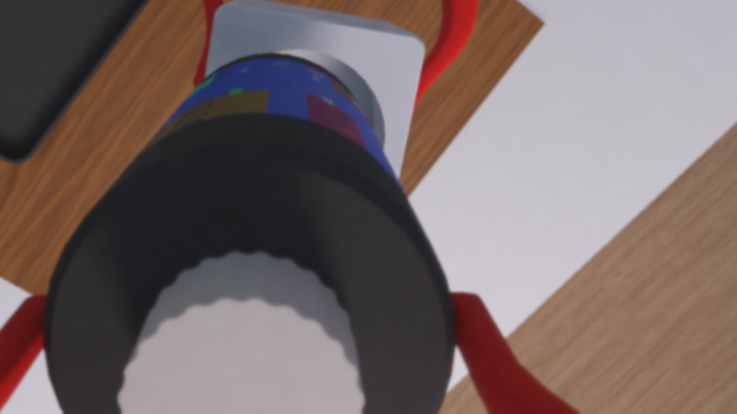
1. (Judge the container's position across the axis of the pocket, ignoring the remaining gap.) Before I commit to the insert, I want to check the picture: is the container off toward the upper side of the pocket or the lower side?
It's off toward the upper side in the picture.
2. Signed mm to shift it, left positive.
-8.1 mm
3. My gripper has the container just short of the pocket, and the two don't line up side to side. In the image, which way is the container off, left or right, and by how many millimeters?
Left, 8.1 mm
